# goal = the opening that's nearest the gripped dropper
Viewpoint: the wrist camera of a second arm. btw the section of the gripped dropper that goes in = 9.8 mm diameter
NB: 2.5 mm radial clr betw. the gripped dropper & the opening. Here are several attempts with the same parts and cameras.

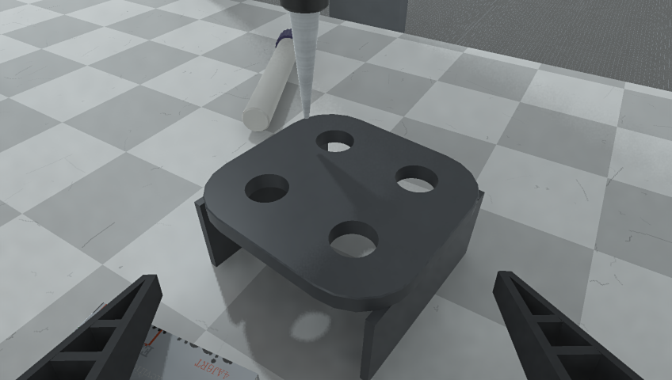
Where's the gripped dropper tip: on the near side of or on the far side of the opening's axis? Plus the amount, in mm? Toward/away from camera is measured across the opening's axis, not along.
1.0 mm to the near side
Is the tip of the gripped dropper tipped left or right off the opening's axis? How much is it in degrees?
1° left
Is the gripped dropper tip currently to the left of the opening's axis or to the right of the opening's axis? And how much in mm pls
10.5 mm left
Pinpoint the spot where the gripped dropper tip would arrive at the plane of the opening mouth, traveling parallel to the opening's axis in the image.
[307, 142]

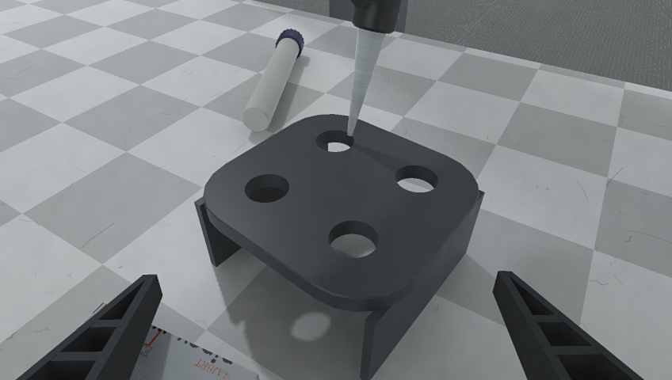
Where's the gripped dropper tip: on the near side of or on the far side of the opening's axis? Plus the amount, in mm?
0.3 mm to the near side
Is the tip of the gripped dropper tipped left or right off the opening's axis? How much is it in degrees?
10° left
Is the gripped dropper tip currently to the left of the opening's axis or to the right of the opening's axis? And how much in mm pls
5.5 mm right
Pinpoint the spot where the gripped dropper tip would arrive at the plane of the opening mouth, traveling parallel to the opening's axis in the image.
[349, 141]

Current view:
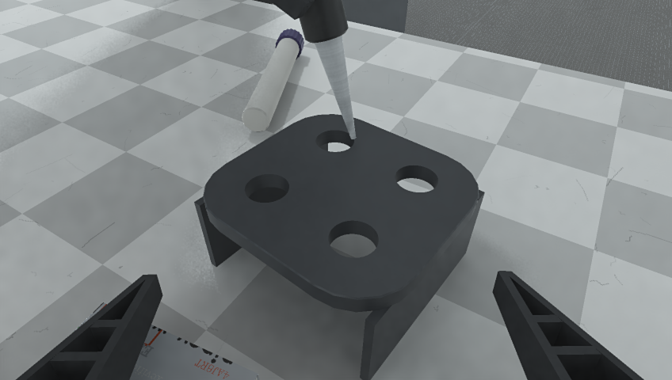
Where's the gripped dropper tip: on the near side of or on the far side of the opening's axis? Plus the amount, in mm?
0.5 mm to the near side
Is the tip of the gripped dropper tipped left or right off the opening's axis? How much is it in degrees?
15° right
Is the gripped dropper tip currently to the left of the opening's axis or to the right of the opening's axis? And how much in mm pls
7.0 mm right
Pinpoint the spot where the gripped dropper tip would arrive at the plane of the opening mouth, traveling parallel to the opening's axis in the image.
[353, 141]
